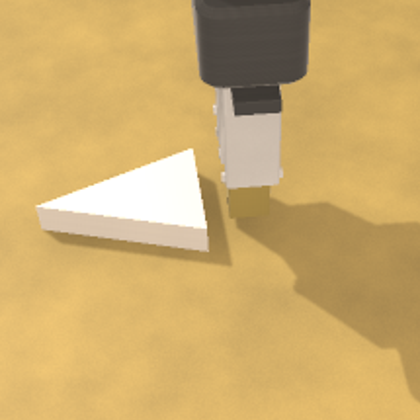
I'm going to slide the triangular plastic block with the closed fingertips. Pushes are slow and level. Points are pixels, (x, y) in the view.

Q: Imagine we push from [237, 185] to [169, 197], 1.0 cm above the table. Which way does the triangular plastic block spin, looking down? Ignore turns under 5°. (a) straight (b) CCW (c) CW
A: a
